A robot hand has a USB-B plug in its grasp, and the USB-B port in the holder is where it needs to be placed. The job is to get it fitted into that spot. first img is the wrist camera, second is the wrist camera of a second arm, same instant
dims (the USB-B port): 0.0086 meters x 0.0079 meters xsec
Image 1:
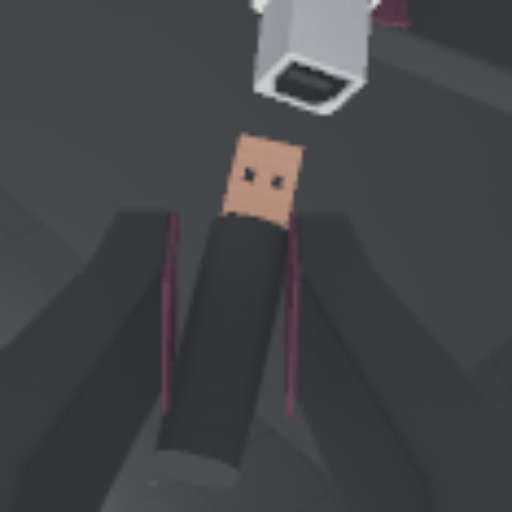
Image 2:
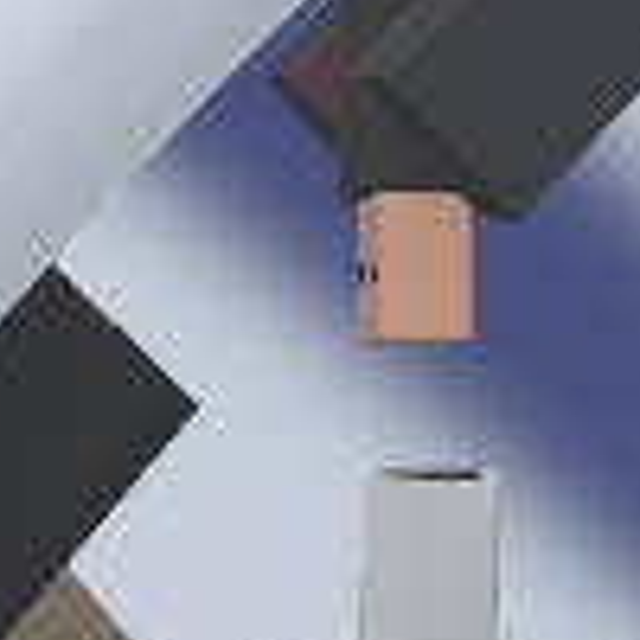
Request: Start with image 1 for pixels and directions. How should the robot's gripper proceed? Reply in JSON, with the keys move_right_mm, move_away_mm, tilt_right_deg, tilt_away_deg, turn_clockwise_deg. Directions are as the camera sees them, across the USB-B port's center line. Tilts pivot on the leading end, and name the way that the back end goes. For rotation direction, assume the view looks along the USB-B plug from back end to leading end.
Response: {"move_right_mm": 4.1, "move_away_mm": -0.4, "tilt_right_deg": 5, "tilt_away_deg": 1, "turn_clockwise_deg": 21}
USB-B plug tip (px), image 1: [269, 154]
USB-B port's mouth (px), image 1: [308, 85]
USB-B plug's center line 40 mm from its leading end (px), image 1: [199, 451]
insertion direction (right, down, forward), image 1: [0.14, -0.82, 0.56]
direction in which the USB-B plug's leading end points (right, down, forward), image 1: [0.23, -0.79, 0.56]
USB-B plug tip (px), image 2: [410, 342]
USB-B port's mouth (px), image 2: [431, 474]
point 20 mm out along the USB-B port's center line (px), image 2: [436, 227]
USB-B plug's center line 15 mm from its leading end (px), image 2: [410, 162]
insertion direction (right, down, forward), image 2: [-0.02, 1.00, 0.04]
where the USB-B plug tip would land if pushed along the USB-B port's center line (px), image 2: [407, 470]
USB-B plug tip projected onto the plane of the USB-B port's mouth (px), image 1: [277, 83]
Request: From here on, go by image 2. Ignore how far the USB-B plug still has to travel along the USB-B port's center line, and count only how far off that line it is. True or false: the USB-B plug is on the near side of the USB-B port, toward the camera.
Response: False
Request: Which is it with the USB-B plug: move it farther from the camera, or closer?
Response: Move it closer to the camera, 4 mm.
